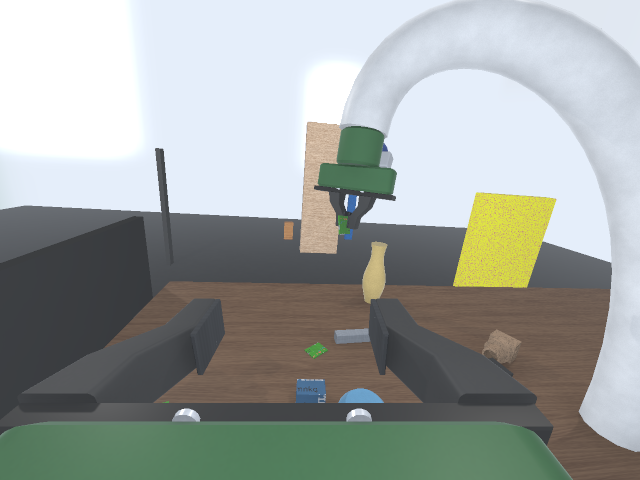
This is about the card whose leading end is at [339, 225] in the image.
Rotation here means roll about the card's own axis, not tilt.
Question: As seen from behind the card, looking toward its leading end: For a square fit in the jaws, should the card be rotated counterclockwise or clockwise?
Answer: counterclockwise
